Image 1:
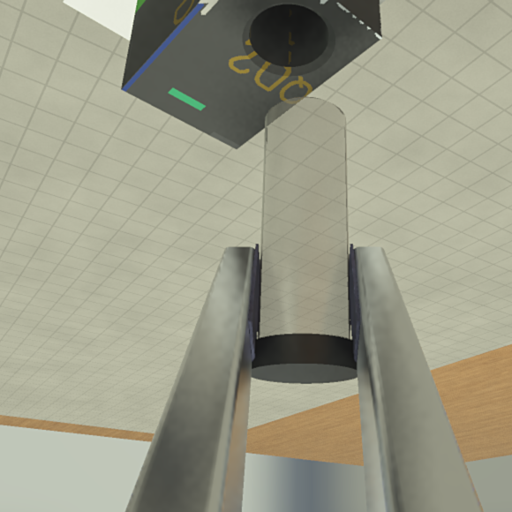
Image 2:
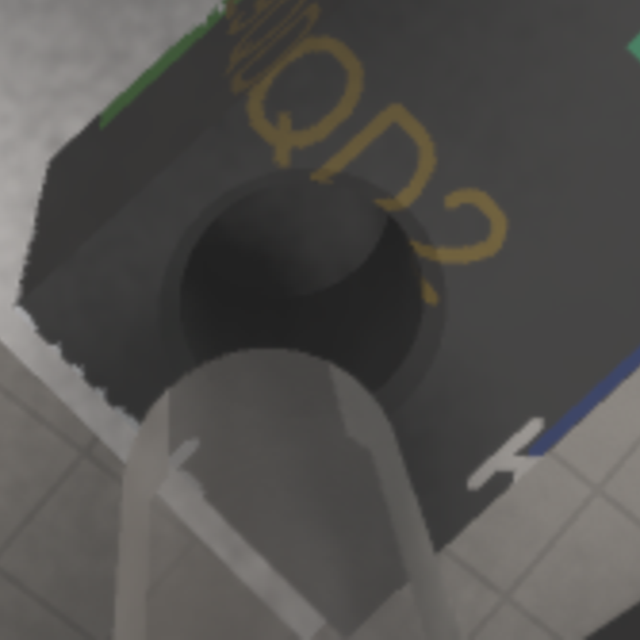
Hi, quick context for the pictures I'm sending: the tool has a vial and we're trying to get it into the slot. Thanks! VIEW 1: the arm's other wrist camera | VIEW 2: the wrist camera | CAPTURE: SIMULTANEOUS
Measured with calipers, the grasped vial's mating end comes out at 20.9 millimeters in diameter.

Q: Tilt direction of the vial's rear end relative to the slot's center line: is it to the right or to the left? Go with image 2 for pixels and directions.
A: Right

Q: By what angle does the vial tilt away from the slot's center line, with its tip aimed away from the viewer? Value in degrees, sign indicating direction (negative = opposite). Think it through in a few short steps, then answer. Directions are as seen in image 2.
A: If it were straight, the vial would be seen about 28° from end-on
It's seen about 22° from end-on
Its rear end leans 28 - 22 = 6° toward the viewer, so its tip points away from the viewer
Final answer: 6
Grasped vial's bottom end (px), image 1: x=305, y=119
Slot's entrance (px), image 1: x=288, y=42
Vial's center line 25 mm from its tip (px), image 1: x=305, y=206
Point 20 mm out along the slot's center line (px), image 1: x=287, y=96
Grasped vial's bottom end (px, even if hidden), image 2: x=263, y=484
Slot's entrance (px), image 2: x=303, y=308
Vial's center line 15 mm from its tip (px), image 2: x=275, y=576
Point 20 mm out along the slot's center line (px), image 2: x=319, y=412
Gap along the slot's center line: 28.9 mm
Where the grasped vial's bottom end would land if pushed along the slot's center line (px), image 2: x=250, y=321
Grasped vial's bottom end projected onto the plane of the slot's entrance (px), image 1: x=305, y=38
